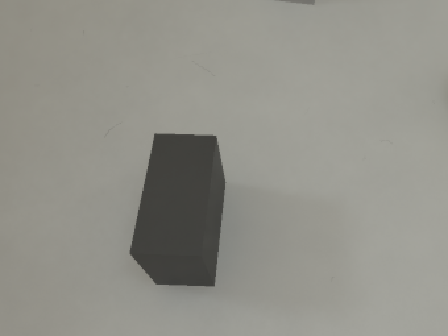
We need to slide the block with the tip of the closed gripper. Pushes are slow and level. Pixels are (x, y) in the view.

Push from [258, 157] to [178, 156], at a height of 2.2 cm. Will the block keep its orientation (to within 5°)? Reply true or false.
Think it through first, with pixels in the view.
In the view, it goes mostly left.
The center of mass is at [185, 212].
The push's line passes above the center of mass.
Pushing left, above the center of mass, turns it counterclockwise.
Answer: false
